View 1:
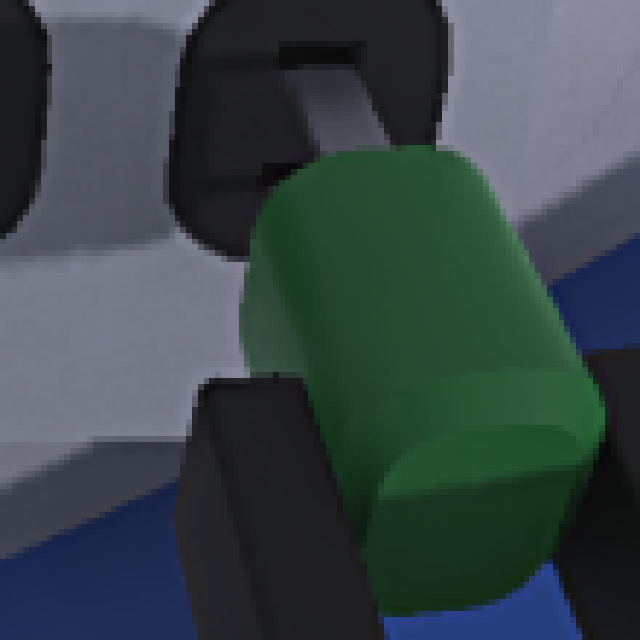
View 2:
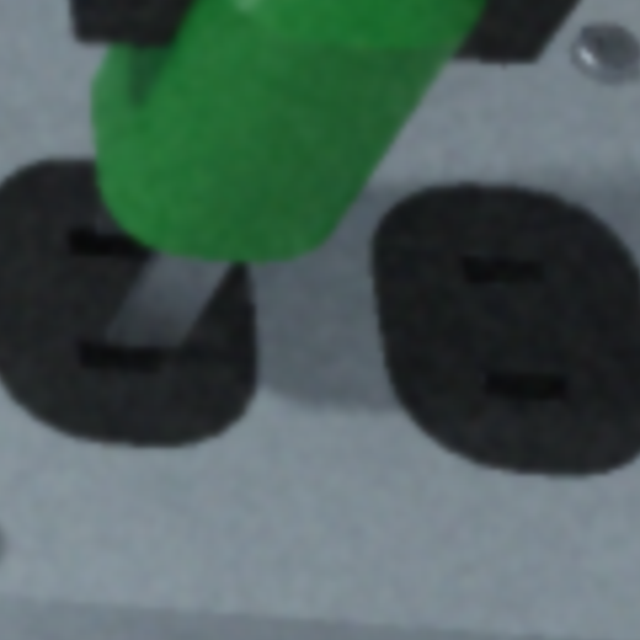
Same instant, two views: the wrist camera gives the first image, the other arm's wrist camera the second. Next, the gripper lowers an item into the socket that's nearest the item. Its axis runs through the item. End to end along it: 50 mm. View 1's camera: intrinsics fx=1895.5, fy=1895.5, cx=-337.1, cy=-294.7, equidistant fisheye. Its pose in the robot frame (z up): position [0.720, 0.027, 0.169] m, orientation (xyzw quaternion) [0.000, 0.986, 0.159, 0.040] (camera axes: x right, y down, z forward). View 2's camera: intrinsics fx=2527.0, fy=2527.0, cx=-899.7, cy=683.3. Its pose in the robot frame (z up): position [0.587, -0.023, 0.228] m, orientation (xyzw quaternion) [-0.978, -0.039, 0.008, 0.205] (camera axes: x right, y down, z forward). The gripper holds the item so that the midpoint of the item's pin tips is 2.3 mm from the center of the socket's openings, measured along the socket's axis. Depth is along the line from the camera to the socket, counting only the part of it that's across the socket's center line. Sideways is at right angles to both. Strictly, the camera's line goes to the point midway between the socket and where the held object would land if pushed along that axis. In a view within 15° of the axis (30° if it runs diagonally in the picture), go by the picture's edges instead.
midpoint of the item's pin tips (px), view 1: [307, 131]
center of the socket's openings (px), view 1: [309, 119]
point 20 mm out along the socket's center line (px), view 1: [361, 240]
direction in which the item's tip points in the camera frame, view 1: [0.05, -0.36, 0.93]
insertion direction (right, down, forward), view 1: [0.08, -0.31, 0.95]
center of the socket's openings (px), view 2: [117, 298]
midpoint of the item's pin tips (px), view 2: [134, 286]
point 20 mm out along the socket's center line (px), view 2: [200, 175]
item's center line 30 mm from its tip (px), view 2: [255, 75]
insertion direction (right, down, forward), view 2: [0.00, 0.40, 0.92]
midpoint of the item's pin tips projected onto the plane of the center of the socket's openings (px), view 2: [125, 299]
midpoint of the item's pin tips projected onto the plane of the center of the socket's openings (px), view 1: [301, 119]
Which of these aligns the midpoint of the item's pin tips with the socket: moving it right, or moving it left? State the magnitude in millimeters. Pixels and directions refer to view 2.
left, 1 mm
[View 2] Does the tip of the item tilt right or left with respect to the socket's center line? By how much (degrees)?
right, 3 degrees
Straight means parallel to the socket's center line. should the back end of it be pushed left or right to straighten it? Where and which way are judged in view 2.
right
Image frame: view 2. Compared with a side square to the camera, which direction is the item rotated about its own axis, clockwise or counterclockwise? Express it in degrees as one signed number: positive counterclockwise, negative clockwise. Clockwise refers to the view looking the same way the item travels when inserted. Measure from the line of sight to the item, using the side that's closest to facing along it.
29
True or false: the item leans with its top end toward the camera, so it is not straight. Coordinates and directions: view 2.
False
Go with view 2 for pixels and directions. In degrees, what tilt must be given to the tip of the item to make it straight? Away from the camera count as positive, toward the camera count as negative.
+2°
